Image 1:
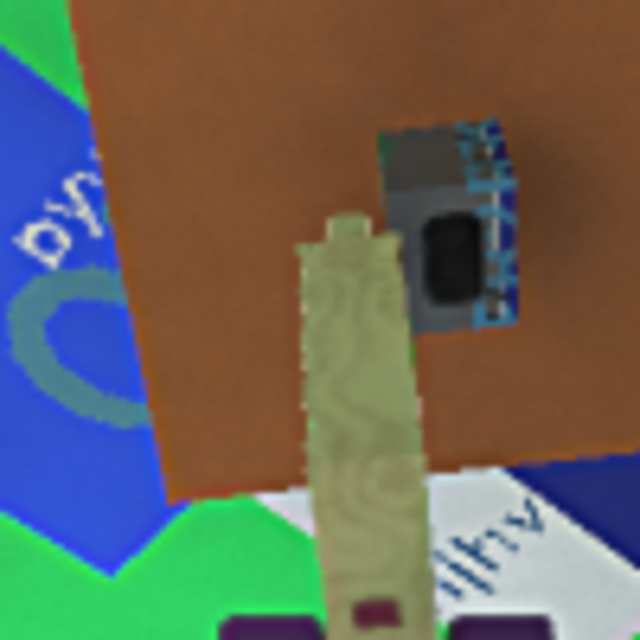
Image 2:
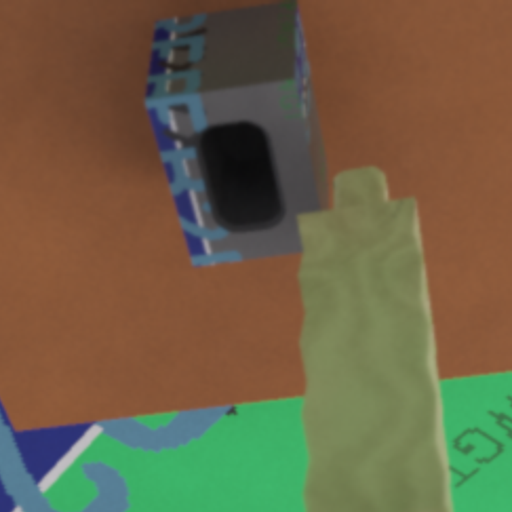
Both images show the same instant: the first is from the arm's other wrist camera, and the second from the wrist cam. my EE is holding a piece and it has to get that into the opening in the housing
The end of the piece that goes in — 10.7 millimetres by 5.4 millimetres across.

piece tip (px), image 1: (351, 251)
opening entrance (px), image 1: (454, 260)
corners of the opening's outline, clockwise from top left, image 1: (423, 220), (480, 213), (484, 299), (428, 305)
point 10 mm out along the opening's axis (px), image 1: (463, 305)
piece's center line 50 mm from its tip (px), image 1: (372, 522)
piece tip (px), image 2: (364, 210)
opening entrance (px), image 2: (241, 178)
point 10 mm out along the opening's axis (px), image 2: (237, 238)
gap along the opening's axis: 2.3 mm
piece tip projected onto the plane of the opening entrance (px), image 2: (364, 197)
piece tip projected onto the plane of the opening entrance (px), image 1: (349, 241)
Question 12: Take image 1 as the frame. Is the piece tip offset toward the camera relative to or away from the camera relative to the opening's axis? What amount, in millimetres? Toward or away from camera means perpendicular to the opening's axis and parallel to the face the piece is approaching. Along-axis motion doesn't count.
toward, 5.2 mm
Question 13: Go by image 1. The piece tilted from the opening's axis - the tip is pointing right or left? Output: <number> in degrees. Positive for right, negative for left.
+1.5
